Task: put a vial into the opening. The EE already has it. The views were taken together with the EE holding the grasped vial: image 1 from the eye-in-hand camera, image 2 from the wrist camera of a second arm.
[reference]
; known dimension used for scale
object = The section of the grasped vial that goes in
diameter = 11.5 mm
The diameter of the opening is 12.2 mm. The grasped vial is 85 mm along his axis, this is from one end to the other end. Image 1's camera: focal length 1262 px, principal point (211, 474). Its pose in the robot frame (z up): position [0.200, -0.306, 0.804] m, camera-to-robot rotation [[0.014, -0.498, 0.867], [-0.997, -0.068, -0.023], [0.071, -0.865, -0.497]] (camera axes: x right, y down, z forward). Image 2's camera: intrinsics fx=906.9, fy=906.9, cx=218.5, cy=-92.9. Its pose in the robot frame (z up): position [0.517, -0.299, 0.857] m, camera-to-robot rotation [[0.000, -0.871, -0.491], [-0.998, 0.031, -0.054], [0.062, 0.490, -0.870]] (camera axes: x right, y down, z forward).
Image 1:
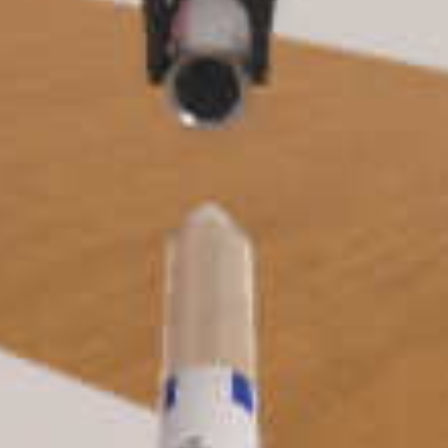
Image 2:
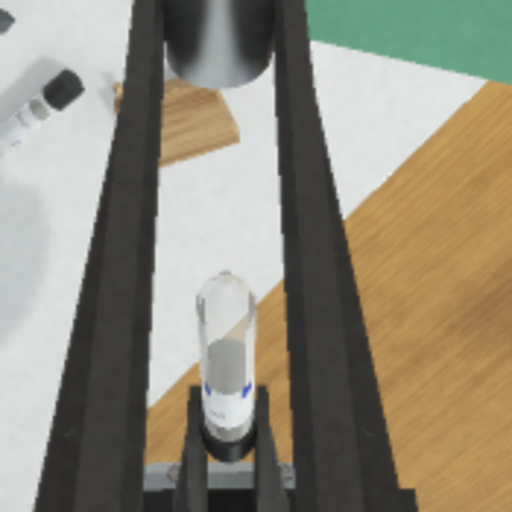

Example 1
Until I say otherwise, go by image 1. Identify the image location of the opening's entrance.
(207, 91)
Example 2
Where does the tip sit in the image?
(209, 213)
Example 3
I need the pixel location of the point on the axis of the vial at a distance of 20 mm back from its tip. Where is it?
(208, 294)
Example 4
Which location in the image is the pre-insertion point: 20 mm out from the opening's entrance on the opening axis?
(205, 130)
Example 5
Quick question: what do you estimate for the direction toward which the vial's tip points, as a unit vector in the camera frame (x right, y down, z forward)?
[0.00, -0.69, 0.72]
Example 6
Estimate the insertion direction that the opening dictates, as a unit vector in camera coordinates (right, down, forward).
[0.02, -0.57, 0.82]
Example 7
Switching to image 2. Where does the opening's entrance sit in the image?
(218, 51)
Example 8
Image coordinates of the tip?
(225, 278)
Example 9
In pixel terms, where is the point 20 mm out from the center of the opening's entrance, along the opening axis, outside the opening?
(218, 143)
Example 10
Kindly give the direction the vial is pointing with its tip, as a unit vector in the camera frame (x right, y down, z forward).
[-0.01, -0.73, -0.69]
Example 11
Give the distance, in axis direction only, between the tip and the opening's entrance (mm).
55.8
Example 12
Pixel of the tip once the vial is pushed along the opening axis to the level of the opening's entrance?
(227, 54)
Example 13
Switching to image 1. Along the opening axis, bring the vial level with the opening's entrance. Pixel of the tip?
(214, 87)
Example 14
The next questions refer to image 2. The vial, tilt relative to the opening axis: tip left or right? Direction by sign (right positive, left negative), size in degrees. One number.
-0.8
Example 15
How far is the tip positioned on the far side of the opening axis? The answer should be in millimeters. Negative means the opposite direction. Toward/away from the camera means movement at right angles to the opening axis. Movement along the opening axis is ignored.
-0.6
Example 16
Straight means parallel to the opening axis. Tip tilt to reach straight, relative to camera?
8.8° away from the camera.
